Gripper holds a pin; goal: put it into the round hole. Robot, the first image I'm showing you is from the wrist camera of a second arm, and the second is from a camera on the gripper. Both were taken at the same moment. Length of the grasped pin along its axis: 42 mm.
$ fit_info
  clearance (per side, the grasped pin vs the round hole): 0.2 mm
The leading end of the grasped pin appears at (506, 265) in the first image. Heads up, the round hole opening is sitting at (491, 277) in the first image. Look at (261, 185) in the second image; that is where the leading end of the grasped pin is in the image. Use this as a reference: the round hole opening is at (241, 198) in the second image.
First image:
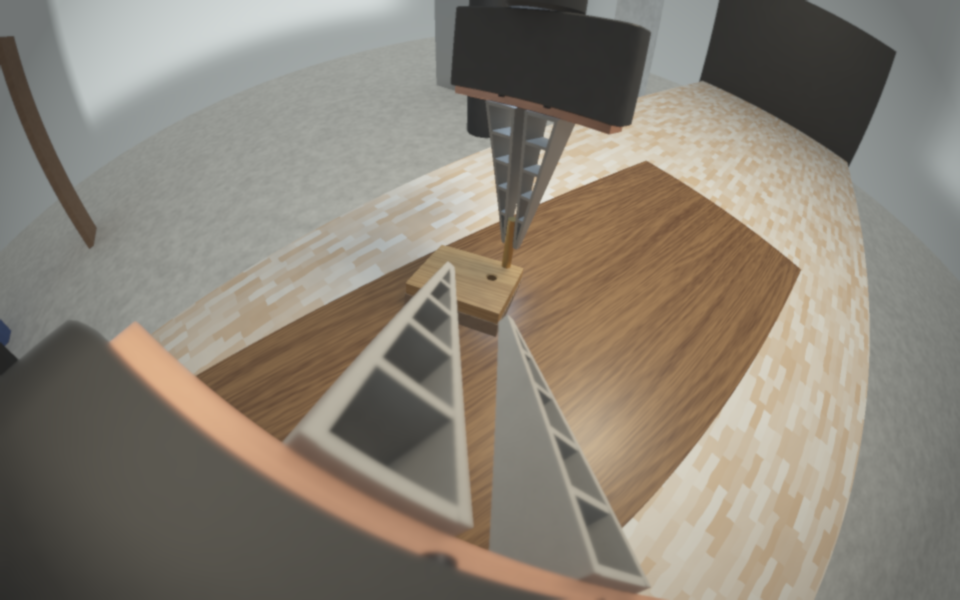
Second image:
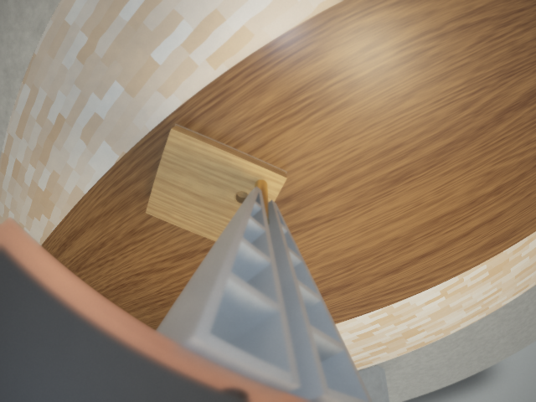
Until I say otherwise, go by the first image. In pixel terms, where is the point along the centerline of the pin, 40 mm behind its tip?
(513, 221)

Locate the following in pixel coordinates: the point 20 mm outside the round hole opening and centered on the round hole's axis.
(494, 255)

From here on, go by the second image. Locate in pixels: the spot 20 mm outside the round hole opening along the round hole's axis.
(239, 214)

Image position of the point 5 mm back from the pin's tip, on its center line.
(261, 189)

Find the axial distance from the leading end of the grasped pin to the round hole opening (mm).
4 mm

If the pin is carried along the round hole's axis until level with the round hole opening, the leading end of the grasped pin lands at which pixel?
(261, 182)

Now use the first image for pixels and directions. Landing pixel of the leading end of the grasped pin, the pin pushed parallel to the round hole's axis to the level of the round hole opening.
(505, 269)

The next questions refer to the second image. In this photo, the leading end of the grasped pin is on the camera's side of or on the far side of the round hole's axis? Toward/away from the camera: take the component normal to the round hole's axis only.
Camera's side

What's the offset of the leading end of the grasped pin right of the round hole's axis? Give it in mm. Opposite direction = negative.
11

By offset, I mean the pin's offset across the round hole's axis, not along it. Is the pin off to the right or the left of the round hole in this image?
The right

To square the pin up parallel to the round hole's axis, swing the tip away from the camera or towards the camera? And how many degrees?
Unclear from this view: somewhere between 5.0° towards and 25.0° away. A closer look or another angle would help.
